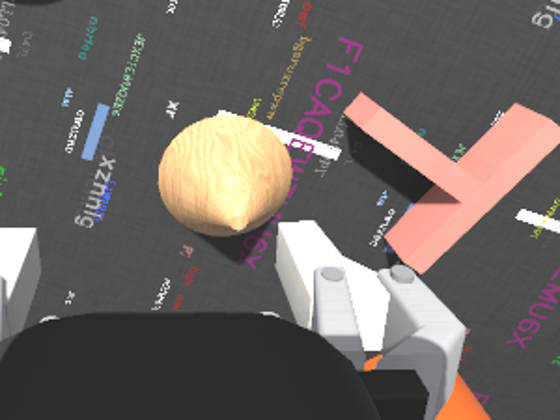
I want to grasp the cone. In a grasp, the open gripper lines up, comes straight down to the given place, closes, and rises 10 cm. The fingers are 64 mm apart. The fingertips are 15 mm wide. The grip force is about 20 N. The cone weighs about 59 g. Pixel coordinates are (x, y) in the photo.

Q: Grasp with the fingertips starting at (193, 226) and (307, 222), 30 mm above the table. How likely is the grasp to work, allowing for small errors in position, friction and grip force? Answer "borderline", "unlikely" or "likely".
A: unlikely
